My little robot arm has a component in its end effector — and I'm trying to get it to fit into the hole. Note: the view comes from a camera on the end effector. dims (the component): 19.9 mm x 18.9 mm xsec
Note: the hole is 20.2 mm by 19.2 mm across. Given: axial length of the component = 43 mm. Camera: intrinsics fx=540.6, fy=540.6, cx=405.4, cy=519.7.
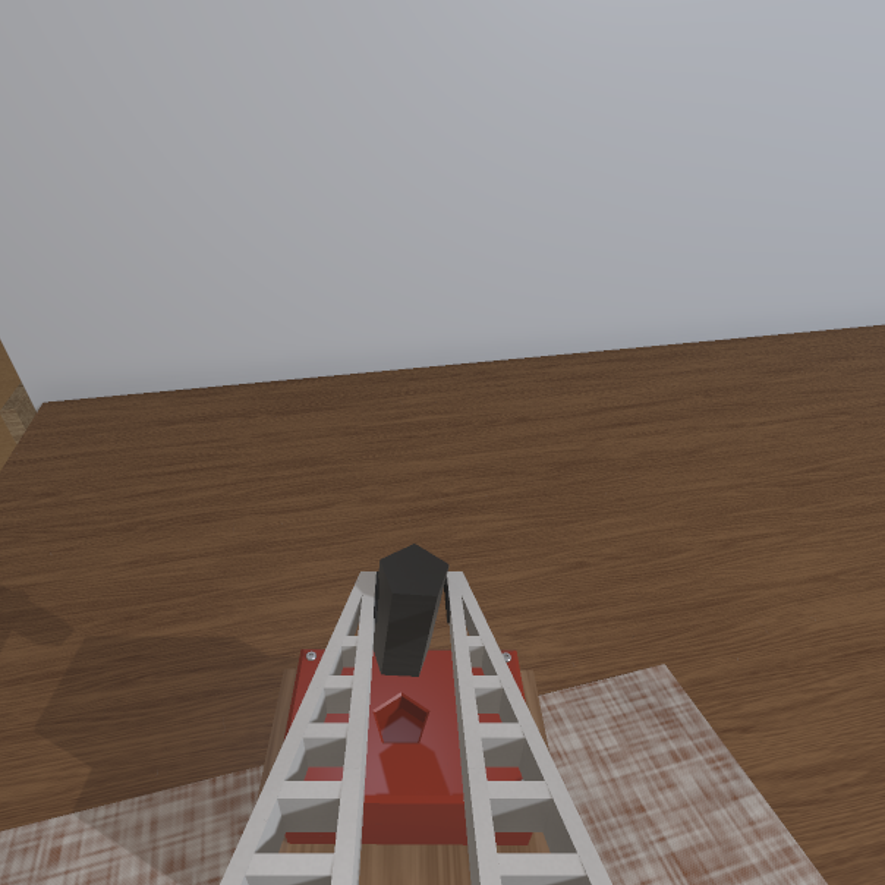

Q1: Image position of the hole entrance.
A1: [401, 719]
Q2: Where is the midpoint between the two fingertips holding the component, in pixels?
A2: [411, 577]
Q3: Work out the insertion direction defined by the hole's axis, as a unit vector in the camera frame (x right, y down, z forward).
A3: [0.00, 0.76, 0.65]
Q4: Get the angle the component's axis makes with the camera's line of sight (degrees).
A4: 32.0
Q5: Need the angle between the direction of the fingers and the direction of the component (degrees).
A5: 79.9
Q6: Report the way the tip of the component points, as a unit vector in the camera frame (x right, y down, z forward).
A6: [-0.10, 0.71, 0.70]
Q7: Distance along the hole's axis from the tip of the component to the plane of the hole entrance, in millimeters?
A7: 41 mm
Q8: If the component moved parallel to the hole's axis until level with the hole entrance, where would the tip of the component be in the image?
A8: [401, 716]
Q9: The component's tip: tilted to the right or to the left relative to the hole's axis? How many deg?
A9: 5.9° left
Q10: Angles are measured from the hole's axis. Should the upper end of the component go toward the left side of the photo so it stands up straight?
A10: Yes
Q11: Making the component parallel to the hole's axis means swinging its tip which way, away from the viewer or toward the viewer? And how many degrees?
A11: 4.1° toward
